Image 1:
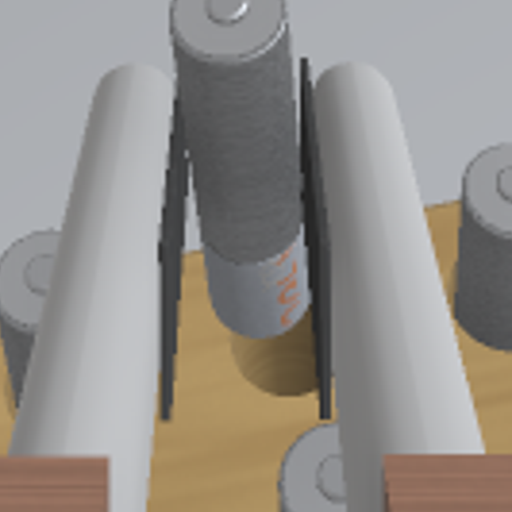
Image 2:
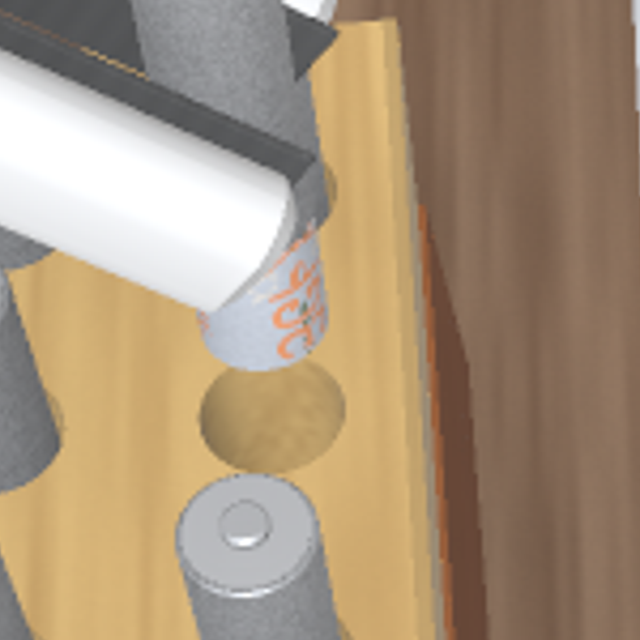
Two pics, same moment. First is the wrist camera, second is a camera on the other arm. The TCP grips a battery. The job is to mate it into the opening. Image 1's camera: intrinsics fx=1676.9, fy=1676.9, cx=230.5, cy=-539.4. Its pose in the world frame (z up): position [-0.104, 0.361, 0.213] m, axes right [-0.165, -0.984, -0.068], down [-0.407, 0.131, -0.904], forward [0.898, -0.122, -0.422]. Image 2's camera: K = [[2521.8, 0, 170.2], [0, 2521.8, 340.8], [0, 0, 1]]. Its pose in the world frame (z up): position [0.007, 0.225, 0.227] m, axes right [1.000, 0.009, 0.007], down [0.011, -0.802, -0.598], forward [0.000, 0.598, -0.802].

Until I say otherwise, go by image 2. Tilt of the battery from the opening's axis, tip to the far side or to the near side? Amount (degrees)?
near side, 2°
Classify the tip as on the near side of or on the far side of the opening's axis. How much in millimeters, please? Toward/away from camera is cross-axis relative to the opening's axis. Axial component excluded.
far side, 2.5 mm
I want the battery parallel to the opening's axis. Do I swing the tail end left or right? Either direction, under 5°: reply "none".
none
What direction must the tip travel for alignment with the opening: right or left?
left
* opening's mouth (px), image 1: x=288, y=337
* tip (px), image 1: x=260, y=289
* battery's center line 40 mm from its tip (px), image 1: x=231, y=39
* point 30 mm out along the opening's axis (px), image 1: x=281, y=167
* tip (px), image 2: x=264, y=322
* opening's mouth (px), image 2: x=271, y=412
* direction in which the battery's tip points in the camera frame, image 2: [0.14, 0.62, 0.77]
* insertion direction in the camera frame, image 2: [0.15, 0.59, 0.79]
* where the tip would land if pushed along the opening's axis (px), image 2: x=277, y=387
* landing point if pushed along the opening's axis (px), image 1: x=263, y=337
